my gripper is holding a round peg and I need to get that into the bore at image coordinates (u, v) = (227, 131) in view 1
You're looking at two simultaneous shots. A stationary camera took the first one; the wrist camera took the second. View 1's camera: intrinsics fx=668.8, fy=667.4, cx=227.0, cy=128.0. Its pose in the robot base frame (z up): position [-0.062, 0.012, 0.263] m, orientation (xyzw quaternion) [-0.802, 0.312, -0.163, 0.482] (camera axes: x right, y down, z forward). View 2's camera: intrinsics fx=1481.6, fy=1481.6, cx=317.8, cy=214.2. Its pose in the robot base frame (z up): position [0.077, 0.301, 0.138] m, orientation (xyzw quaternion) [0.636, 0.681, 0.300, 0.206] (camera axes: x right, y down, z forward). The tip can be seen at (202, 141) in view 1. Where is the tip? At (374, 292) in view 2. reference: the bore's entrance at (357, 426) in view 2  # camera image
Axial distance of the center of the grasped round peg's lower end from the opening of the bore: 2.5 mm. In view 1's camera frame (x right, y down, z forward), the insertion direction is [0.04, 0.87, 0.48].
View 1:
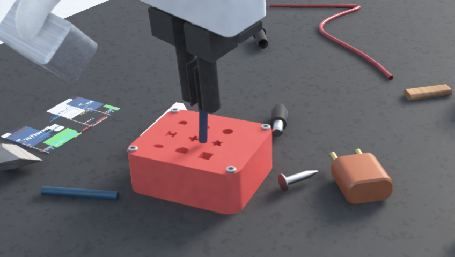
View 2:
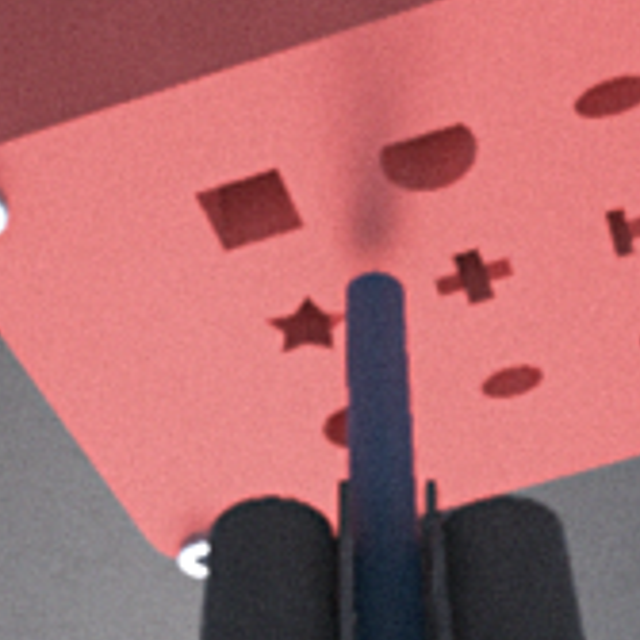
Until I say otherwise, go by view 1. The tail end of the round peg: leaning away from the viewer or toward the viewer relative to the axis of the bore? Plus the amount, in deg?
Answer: Toward, 4°
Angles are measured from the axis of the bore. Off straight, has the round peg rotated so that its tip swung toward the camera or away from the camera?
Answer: Away from the camera
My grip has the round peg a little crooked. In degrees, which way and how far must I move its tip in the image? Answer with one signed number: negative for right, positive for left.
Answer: -4°
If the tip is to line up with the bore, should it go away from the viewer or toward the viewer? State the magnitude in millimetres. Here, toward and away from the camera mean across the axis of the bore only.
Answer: Away, 16 mm
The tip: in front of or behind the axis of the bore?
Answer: In front
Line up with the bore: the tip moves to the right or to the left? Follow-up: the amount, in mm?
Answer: Right, 18 mm
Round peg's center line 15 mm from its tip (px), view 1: (203, 122)
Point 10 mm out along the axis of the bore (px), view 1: (227, 119)
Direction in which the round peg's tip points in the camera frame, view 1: [-0.04, 0.84, 0.54]
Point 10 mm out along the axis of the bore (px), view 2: (368, 498)
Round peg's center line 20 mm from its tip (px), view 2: (380, 449)
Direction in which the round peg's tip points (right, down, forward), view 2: [0.00, -0.67, 0.74]
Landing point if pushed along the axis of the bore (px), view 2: (371, 275)
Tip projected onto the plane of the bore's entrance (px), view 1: (203, 144)
